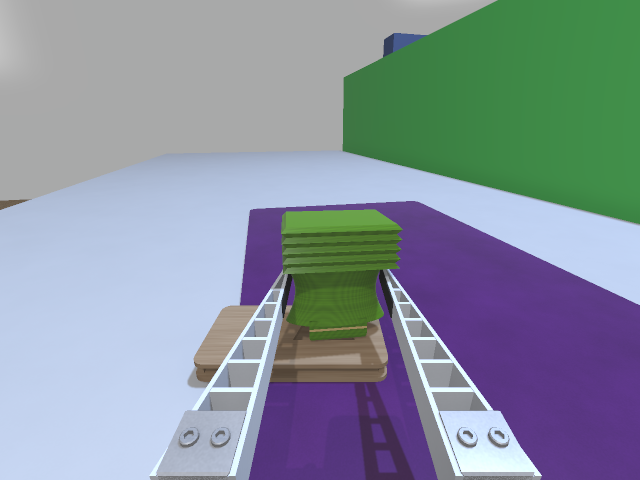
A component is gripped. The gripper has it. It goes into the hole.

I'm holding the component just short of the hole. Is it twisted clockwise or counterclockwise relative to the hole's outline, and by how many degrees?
Counterclockwise, 7 degrees.
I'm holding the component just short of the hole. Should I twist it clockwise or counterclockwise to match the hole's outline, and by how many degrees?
Clockwise, 7 degrees.
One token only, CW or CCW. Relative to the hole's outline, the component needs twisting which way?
CW
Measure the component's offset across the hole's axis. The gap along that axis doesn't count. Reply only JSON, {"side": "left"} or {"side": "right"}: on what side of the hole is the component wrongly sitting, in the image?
{"side": "right"}
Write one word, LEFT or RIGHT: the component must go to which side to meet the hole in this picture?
LEFT
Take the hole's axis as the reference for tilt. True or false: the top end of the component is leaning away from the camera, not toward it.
True
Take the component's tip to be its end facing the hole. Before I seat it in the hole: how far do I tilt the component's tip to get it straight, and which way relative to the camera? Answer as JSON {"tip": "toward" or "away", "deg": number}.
{"tip": "away", "deg": 4}
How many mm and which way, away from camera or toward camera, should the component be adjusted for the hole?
3.0 mm away from the camera.
